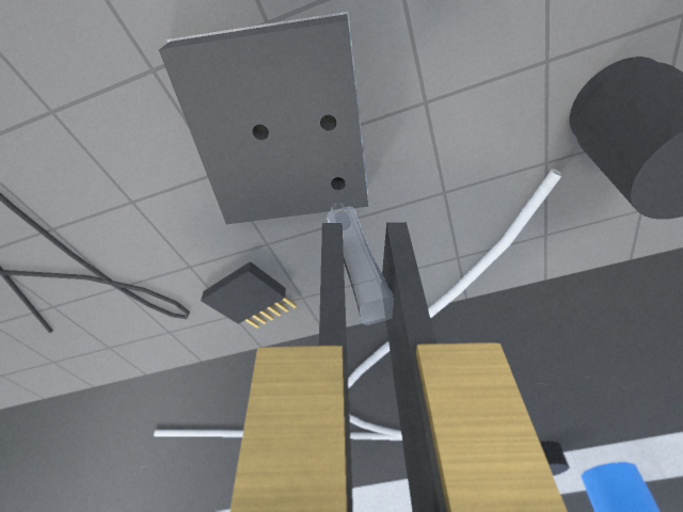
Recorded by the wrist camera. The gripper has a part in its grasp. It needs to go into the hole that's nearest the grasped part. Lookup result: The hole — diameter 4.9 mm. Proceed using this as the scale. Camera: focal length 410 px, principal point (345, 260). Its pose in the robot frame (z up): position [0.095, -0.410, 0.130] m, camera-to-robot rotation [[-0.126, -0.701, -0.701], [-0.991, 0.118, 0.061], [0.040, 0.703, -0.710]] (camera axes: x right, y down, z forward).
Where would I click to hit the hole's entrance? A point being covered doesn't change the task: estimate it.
(338, 183)

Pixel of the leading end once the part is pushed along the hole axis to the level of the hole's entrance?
(337, 192)

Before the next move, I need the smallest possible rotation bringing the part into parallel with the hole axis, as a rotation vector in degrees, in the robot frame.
[-11, 2, 1]

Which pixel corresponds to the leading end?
(337, 207)

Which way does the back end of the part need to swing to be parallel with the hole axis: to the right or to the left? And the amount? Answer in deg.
11 deg left

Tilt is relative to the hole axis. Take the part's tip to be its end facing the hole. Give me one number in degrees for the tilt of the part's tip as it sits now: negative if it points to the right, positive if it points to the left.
+11°

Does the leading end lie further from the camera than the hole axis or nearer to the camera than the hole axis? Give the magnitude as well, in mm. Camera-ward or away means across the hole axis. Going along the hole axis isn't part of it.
3.4 mm further

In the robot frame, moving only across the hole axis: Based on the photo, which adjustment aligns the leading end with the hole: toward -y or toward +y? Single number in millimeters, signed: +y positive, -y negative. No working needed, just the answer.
-0.8

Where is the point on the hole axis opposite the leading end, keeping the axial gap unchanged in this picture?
(338, 198)

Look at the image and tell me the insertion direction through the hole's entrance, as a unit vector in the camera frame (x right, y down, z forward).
[-0.03, -0.64, 0.77]

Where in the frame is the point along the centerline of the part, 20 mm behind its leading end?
(352, 244)

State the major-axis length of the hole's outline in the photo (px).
15

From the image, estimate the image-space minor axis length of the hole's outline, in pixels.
13

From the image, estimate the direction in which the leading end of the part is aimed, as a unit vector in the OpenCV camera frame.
[-0.23, -0.63, 0.74]

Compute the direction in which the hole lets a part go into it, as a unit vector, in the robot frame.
[-0.09, 0.00, -1.00]

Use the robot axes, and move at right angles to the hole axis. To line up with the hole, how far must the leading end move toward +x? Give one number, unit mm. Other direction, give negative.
+3.3
